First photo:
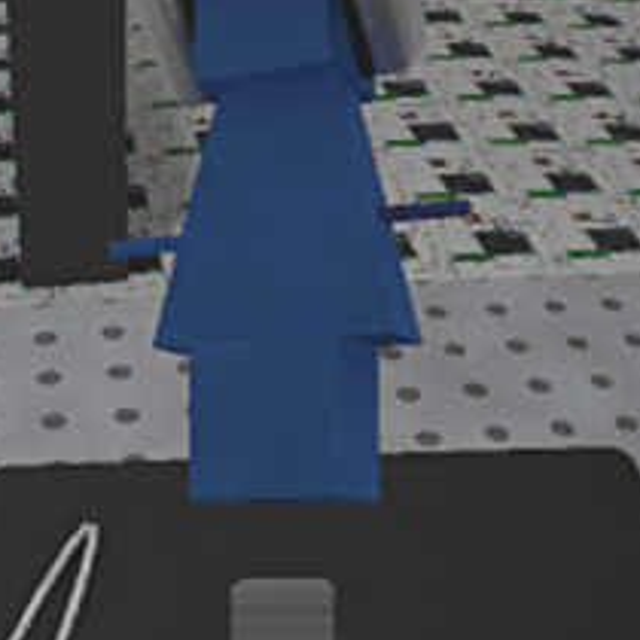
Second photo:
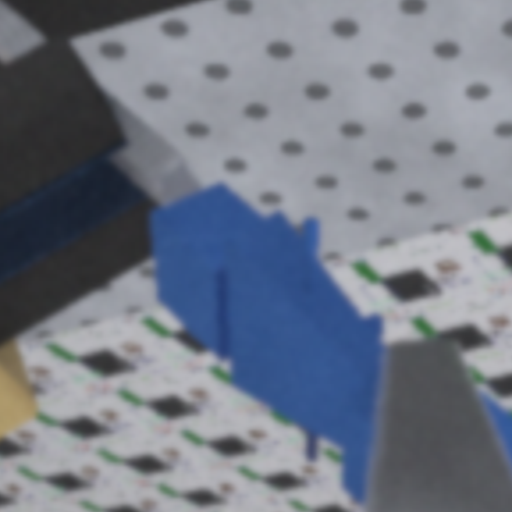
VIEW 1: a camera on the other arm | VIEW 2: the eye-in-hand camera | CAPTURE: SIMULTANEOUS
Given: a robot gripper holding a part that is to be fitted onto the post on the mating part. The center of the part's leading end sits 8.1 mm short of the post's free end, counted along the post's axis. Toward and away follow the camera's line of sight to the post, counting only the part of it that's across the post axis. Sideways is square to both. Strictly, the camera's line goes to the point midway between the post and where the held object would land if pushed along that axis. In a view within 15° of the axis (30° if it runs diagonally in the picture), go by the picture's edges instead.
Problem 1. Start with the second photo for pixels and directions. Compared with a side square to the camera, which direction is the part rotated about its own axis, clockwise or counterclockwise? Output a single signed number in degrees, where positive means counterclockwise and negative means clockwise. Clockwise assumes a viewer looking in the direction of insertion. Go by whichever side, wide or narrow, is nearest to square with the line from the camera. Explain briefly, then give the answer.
Across its leading end, its midline runs from (152, 257) to (224, 225)
Square to the camera, that would run from (159, 273) to (218, 209)
So it's rolled about 33° clockwise
Answer: -33
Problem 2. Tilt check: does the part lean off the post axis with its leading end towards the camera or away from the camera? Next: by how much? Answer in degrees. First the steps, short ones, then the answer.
If it were straight, the part would be seen about 47° from end-on
It's seen about 48° from end-on
Its back end leans 48 - 47 = 1° away from the camera, so its leading end points towards the camera
Answer: Towards, 1°
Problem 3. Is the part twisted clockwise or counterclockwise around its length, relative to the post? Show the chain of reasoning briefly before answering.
Across its leading end, its midline runs from (152, 257) to (224, 225)
Matched to the post, that would run from (156, 269) to (221, 213)
So it's rolled about 24° clockwise
Answer: Clockwise
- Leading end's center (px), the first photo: (284, 501)
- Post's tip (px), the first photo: (282, 580)
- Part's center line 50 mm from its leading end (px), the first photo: (287, 32)
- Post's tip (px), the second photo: (183, 190)
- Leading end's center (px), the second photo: (189, 241)
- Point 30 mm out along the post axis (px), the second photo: (306, 297)
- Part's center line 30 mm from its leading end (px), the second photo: (319, 358)
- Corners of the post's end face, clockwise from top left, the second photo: (158, 182), (182, 161), (206, 198), (183, 218)
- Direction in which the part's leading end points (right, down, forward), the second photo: [-0.66, -0.45, 0.60]
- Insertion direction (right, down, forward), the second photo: [-0.65, -0.45, 0.61]
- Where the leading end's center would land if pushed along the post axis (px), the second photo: (158, 213)
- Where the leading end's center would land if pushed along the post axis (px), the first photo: (285, 581)
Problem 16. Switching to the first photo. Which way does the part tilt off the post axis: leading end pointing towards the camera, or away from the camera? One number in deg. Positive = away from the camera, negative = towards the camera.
0
